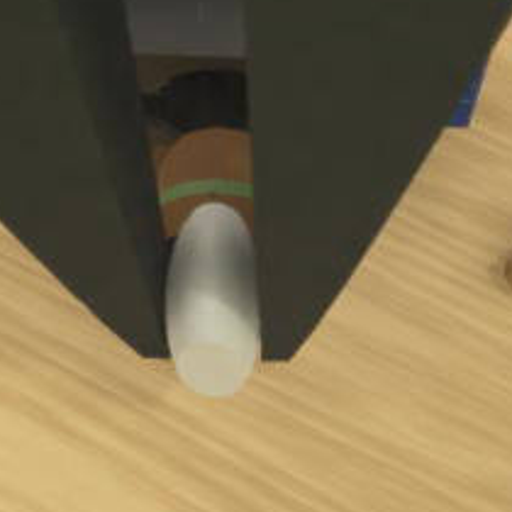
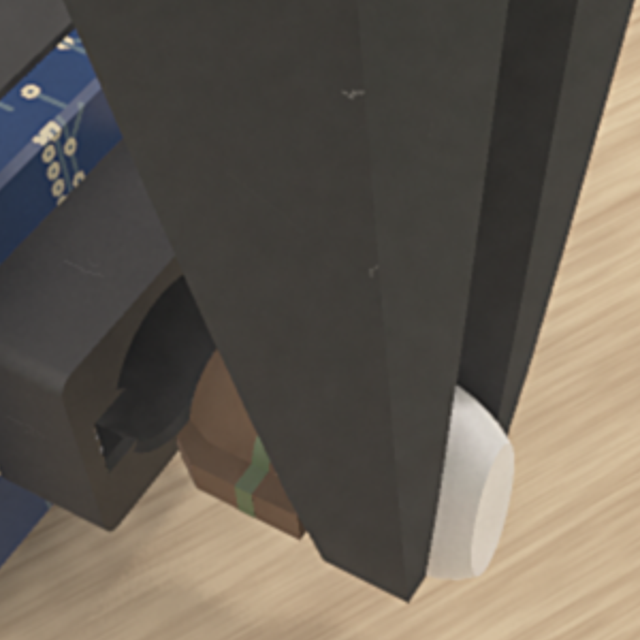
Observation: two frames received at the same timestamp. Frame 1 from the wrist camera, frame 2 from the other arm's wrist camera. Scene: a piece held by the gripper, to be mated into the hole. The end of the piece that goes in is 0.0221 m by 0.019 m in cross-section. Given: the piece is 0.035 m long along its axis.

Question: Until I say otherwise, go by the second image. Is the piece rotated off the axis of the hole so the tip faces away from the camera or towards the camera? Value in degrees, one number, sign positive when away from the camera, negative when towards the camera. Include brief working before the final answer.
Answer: If it were straight, the piece would be seen about 66° from end-on
It's seen about 66° from end-on
Its rear end leans 66 - 66 = 0°
So: 0
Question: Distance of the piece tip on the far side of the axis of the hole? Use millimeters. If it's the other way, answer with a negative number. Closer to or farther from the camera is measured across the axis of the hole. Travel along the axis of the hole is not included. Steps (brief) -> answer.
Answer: The second image: tip at (227, 386), hole at (175, 361)
The first image: tip at (223, 154), hole at (226, 113)
Let g be the gap along the axis, d the offset away from the second image's camera, and s the offset downward in the second image
s ≈ 0.0 mm
In the second image it looks 6.5 mm out along the axis: 0.9 g + 0.44 d = 6.5
In the first image it looks 0.0 mm across the axis (right is positive): 0.58 d - 0.82 s = 0.0
Solving: g = 7.2 mm, d = 0.0 mm
So: 0.0
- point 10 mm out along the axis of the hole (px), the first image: (223, 170)
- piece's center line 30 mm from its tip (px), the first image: (213, 337)
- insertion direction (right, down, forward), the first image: [0.01, -0.94, 0.35]
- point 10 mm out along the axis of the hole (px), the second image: (247, 395)
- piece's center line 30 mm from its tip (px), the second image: (452, 493)
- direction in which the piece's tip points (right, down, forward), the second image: [-0.87, -0.43, 0.23]
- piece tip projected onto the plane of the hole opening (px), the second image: (175, 361)
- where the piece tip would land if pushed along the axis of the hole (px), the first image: (226, 113)
